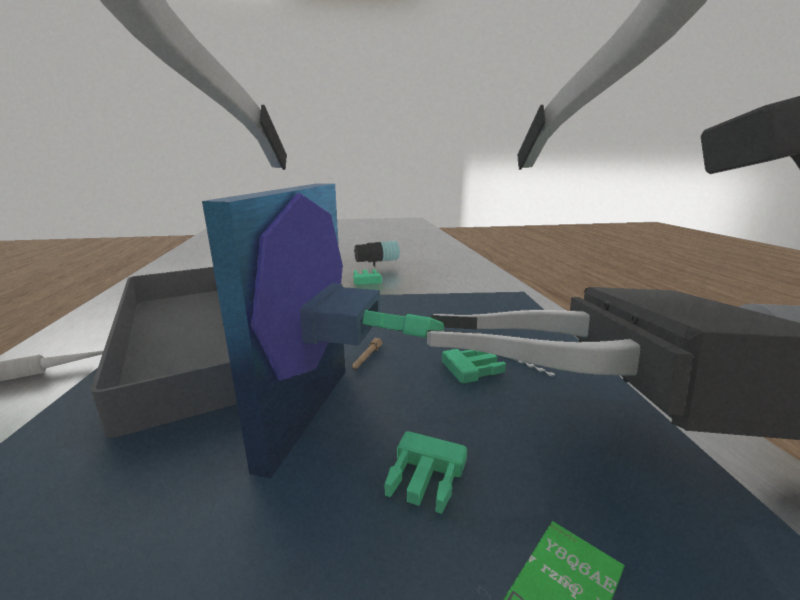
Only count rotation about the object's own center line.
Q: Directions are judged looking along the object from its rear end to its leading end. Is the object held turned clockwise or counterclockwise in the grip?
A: clockwise
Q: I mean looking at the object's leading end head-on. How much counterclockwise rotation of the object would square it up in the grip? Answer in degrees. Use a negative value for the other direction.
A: -17
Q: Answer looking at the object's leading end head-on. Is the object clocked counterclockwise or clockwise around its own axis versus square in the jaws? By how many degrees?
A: counterclockwise, 17°
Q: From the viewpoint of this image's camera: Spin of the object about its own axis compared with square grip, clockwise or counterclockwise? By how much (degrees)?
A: clockwise, 17°
